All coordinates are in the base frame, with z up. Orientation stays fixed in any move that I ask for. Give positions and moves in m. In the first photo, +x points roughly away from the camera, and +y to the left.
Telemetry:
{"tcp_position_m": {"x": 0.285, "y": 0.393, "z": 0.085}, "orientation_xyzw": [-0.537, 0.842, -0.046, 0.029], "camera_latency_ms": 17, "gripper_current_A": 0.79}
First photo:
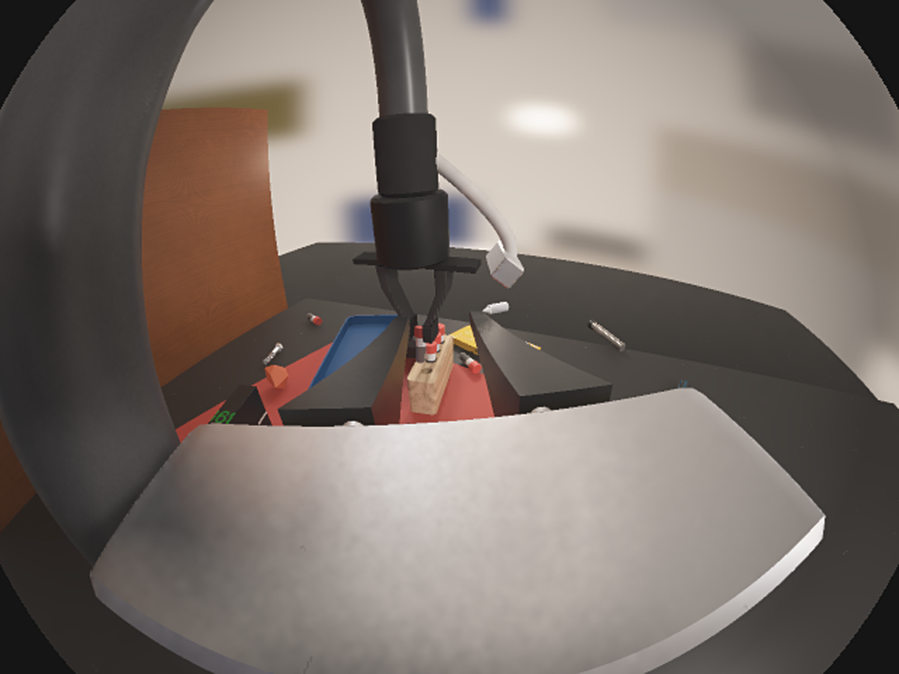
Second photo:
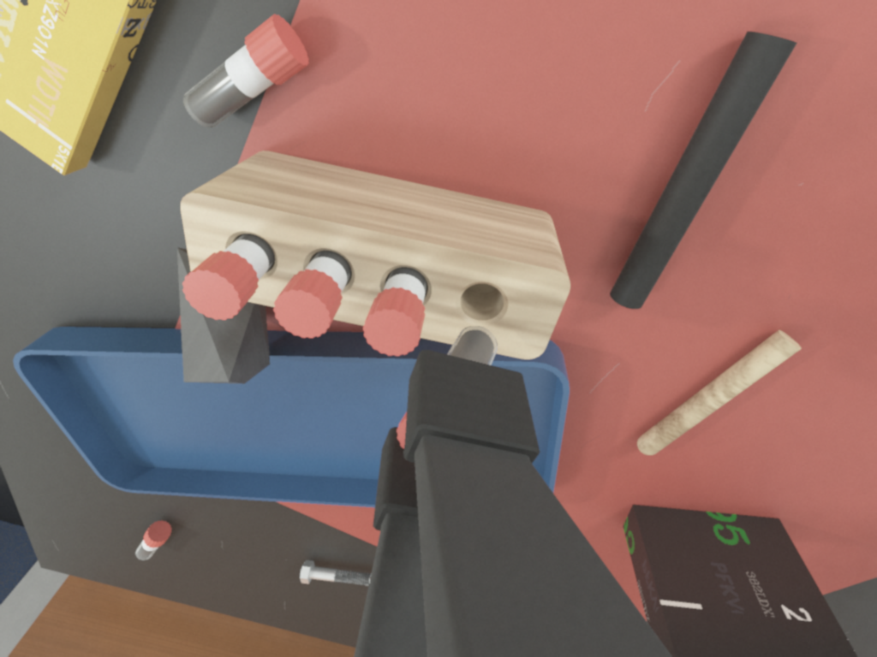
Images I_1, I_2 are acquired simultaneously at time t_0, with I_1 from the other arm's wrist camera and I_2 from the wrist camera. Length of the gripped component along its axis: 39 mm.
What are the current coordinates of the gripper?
{"x": 0.285, "y": 0.393, "z": 0.085}
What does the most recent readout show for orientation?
[-0.537, 0.842, -0.046, 0.029]
